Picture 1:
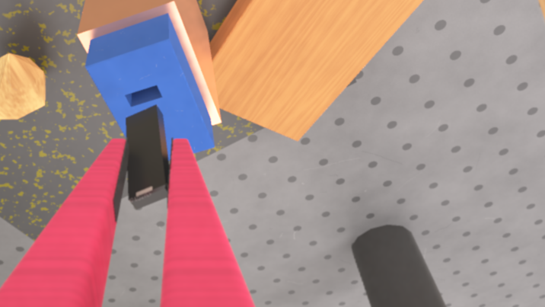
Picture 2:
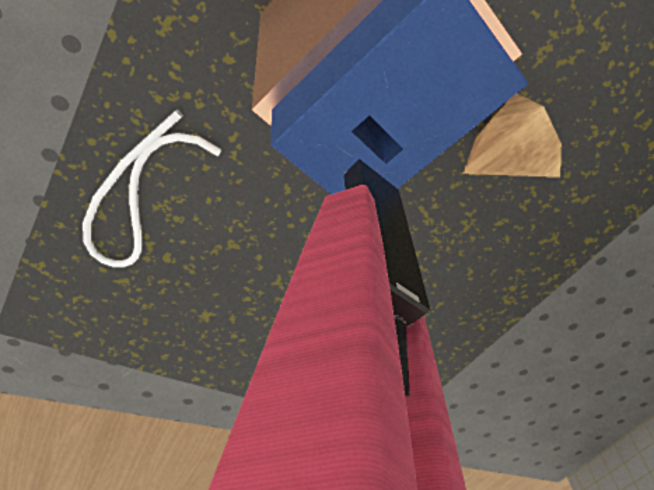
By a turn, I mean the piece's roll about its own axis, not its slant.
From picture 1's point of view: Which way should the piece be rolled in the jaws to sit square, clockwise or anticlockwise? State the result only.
Clockwise
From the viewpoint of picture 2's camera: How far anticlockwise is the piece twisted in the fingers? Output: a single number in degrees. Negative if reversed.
24
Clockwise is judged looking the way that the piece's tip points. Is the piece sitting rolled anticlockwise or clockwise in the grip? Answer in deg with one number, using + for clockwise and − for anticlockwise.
-24
